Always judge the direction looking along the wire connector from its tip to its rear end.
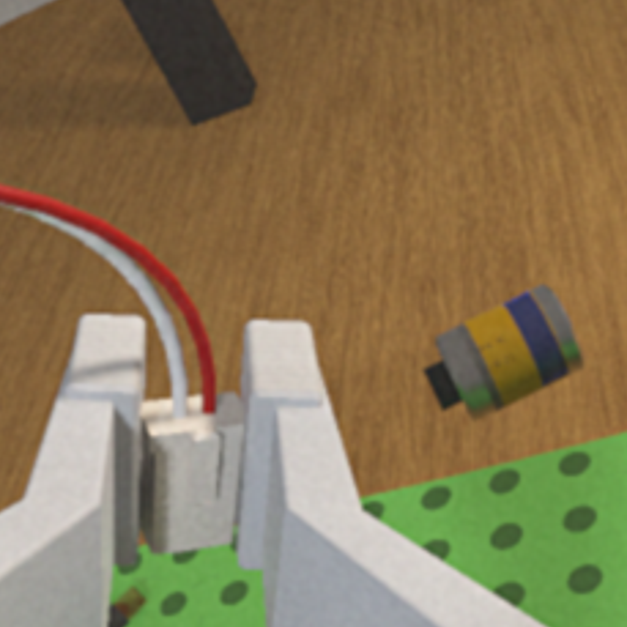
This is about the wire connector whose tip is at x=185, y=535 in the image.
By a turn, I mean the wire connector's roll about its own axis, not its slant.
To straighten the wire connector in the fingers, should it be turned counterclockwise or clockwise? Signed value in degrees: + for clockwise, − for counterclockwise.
-18.0
